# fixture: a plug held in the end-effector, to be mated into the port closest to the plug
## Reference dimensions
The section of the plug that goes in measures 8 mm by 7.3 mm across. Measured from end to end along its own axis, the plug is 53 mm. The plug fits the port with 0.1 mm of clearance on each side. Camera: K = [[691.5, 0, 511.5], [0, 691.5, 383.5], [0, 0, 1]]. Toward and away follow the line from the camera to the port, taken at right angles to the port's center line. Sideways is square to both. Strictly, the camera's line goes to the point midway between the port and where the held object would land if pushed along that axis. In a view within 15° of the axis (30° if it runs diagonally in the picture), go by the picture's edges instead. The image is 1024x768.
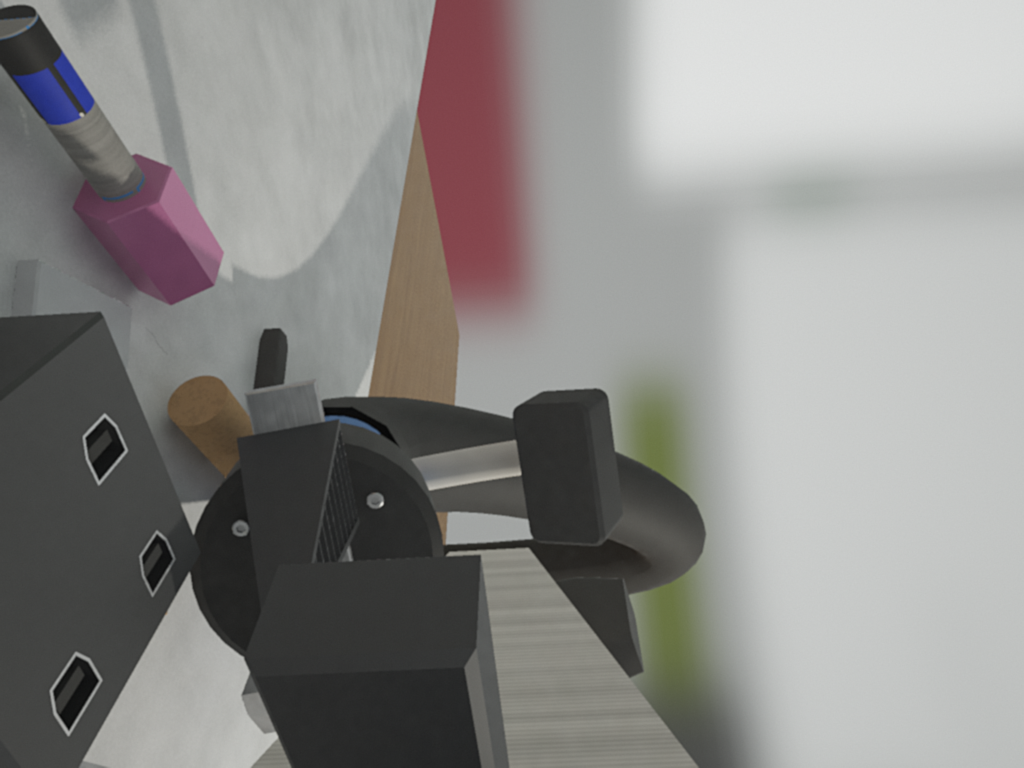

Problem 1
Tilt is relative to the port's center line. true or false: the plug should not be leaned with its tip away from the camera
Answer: true
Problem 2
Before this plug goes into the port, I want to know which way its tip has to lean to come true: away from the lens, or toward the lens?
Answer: Toward the lens
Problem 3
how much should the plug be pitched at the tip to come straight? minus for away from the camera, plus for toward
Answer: +10.9°
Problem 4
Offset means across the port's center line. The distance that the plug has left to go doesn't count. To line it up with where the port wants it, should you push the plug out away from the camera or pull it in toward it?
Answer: Push out
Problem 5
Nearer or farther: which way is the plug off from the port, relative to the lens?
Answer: Nearer
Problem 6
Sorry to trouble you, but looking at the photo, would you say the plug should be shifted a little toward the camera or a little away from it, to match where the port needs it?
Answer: away
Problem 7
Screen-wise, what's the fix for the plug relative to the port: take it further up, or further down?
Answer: Take it further up on the screen.
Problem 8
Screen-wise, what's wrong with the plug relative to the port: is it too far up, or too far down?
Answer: It's too far down on the screen.
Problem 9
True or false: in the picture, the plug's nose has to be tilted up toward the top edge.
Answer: True
